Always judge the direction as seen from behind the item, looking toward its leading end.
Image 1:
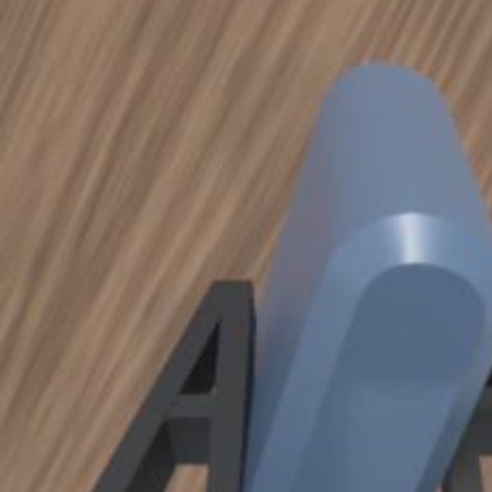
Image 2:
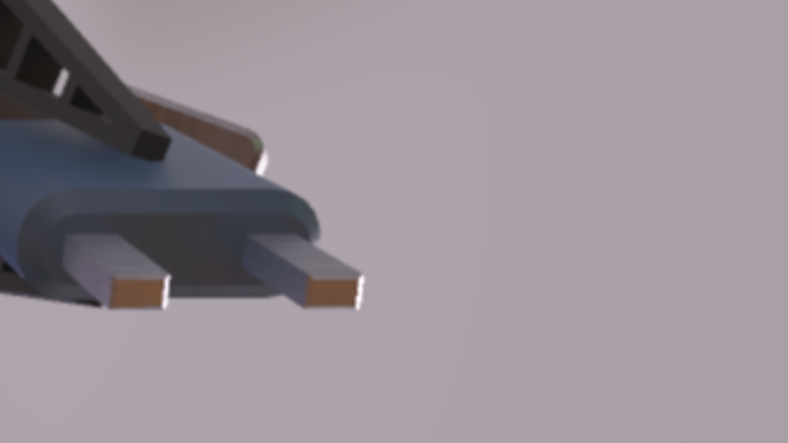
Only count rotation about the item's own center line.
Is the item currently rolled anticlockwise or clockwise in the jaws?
Clockwise

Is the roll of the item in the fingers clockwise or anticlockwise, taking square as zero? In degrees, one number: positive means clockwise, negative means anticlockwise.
19
